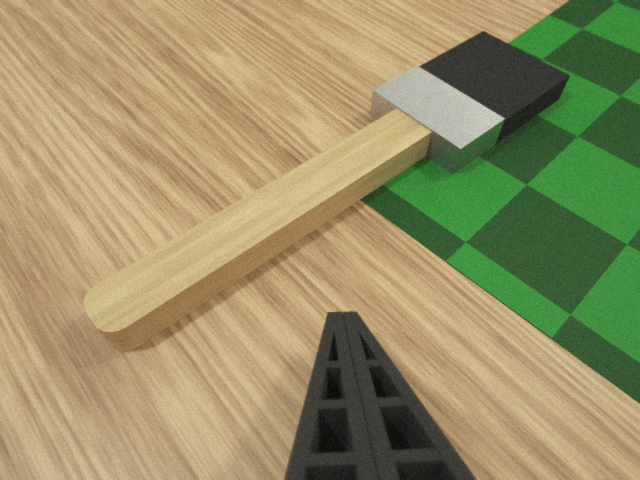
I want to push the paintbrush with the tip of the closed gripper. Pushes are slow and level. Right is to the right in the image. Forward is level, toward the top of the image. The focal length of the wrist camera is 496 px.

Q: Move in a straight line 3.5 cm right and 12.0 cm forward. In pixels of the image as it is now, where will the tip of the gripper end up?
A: (416, 75)

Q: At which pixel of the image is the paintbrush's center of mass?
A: (396, 140)

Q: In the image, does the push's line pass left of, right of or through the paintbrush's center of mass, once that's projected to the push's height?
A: Through it

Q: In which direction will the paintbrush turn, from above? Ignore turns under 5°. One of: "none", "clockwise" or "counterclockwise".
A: none

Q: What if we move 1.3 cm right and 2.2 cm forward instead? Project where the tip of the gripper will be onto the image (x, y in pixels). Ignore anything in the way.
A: (383, 265)

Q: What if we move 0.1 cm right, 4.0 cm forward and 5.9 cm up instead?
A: (351, 56)

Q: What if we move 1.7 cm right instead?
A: (404, 332)
